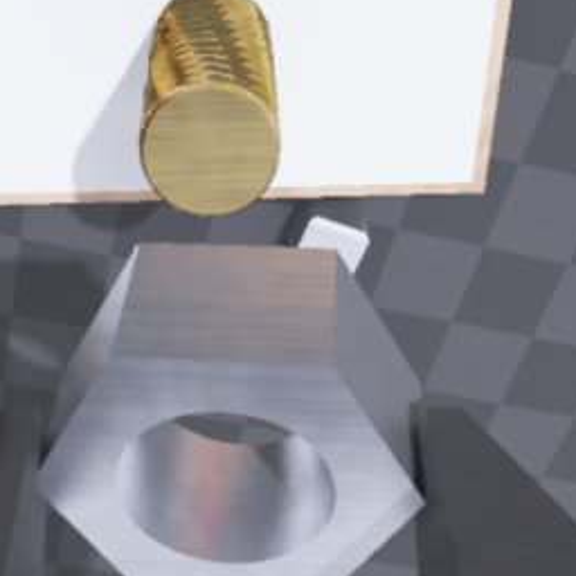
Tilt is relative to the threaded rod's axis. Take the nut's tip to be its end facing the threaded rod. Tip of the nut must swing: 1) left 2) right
1
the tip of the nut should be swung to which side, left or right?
left
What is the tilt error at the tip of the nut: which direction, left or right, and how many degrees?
Right, 6°
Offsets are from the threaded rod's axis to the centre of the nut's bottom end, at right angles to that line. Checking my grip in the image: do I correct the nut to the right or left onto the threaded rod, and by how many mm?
Left, 3.5 mm
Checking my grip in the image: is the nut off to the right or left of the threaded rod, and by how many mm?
Right, 3.5 mm
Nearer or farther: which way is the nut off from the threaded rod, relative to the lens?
Farther
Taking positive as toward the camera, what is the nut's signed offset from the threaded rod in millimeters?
-2.7 mm
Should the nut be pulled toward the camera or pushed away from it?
pulled
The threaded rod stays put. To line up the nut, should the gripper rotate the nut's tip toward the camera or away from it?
Rotate the tip 5° away from the camera.
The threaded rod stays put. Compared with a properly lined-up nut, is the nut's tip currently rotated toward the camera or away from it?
The tip is rotated 5° toward the camera.
